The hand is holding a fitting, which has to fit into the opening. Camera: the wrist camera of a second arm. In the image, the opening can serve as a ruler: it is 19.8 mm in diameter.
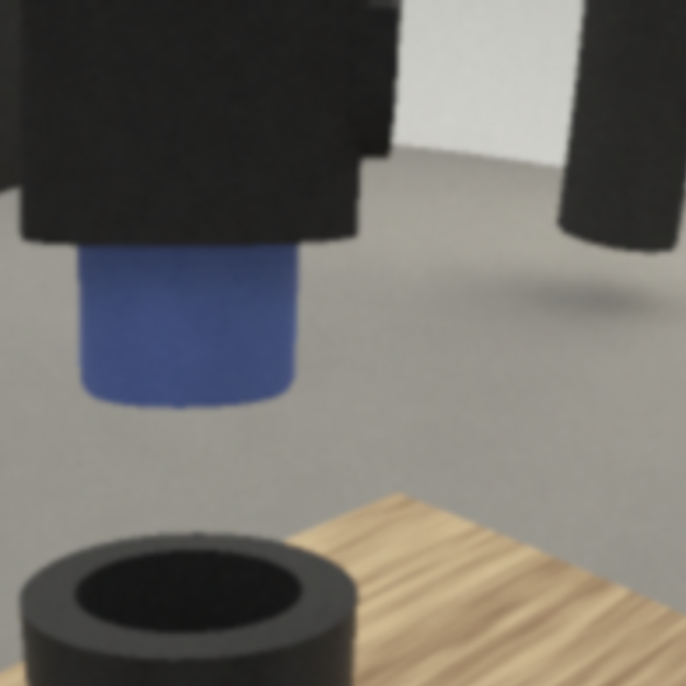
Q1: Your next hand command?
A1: It's lined up and straight, so guide it straight in.
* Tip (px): [187, 385]
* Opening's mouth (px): [188, 587]
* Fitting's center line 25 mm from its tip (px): [192, 80]
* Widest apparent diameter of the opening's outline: 227 px
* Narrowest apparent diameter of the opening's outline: 84 px
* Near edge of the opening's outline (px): [189, 633]
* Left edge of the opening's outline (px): [74, 591]
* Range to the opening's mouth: 10.8 cm

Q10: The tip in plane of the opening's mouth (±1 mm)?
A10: No
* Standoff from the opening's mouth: 17.9 mm
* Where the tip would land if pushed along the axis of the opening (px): [188, 587]
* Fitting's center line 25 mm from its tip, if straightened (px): [192, 80]
